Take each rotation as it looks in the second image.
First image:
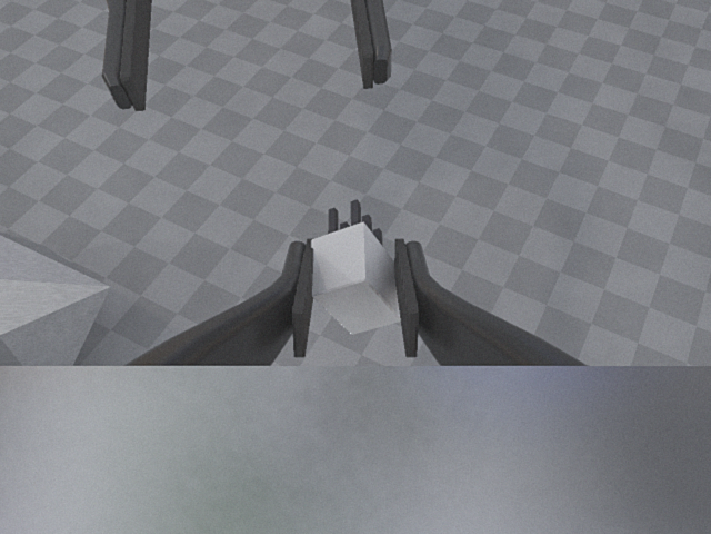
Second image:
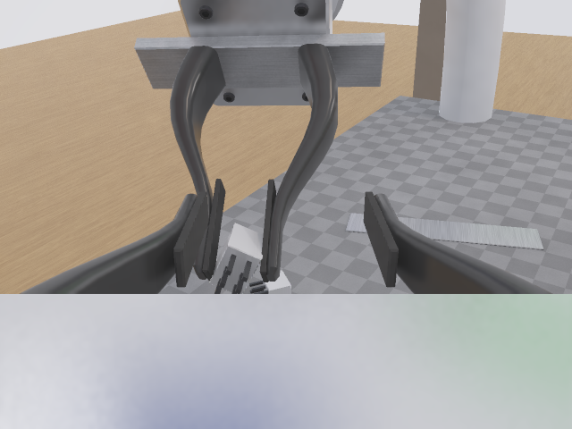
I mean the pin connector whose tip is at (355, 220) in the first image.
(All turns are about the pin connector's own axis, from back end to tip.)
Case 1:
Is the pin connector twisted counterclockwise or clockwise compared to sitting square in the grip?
Clockwise
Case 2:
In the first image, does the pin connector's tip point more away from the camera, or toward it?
Away
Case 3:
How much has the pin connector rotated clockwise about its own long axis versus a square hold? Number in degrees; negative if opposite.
27
